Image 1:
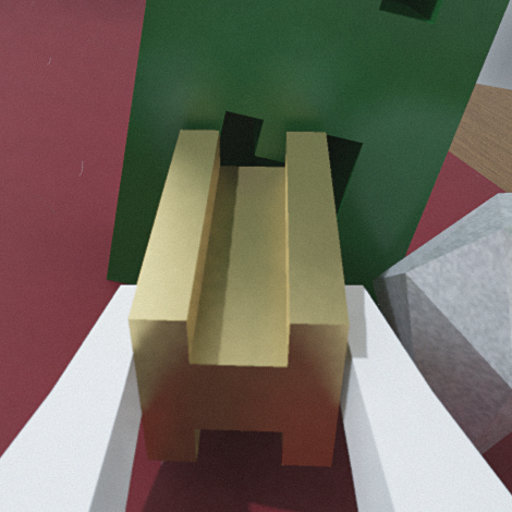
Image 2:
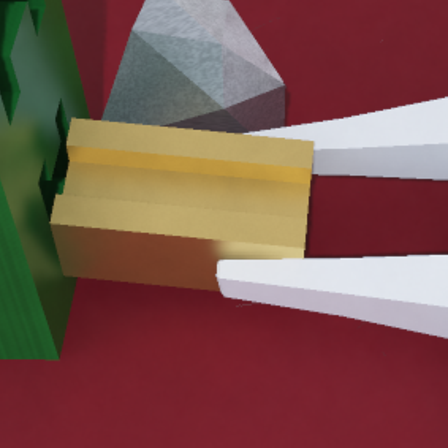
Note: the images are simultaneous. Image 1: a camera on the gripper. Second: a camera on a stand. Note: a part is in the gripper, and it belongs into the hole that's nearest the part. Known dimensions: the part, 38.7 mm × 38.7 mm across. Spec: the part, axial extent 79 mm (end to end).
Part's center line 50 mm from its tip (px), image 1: (244, 304)

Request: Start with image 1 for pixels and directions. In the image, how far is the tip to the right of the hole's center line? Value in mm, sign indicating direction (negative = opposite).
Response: -7.2

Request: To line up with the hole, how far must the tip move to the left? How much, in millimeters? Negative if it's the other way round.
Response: -7.2

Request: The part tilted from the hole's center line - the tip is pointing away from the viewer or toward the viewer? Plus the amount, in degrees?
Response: Toward, 6°

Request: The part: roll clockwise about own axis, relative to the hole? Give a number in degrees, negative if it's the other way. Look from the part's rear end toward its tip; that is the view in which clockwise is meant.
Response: -13
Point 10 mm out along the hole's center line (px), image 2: (90, 179)
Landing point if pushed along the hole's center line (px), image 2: (58, 197)
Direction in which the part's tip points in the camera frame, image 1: [0.05, -0.63, 0.78]
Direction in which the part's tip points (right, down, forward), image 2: [-0.99, -0.09, 0.04]
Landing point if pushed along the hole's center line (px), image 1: (252, 191)
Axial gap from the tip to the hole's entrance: 3.2 mm
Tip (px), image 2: (67, 197)
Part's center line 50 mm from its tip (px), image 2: (217, 212)
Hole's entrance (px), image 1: (277, 192)
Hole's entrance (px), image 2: (61, 179)

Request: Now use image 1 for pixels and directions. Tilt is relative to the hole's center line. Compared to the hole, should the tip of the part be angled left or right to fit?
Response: Left.

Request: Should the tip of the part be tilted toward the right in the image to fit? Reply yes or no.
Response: no
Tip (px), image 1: (252, 195)
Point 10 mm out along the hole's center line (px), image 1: (278, 206)
